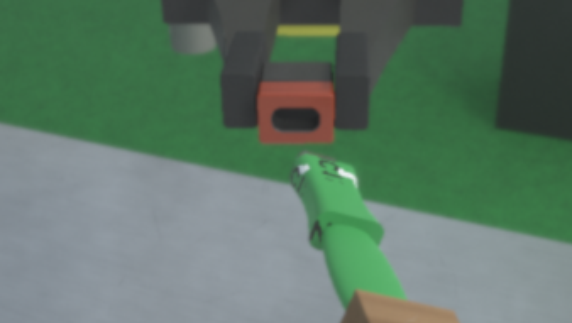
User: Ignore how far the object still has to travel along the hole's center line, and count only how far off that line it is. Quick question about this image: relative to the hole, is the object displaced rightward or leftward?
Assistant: It's displaced rightward.

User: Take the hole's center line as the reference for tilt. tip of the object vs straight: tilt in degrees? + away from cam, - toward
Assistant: +3°

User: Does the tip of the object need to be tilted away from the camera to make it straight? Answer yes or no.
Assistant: no

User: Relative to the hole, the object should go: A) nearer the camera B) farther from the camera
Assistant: A

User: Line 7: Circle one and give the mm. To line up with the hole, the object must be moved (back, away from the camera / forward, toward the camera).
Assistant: Forward, toward the camera, 2 mm

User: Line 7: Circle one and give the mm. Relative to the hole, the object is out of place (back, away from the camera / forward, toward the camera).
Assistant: Back, away from the camera, 2 mm

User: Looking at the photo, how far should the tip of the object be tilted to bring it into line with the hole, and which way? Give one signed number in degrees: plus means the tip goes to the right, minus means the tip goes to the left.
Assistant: 10°

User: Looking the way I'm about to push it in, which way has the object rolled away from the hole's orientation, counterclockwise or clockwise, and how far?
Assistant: Clockwise, 21°.

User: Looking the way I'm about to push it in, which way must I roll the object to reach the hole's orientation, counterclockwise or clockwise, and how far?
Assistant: Counterclockwise, 21°.
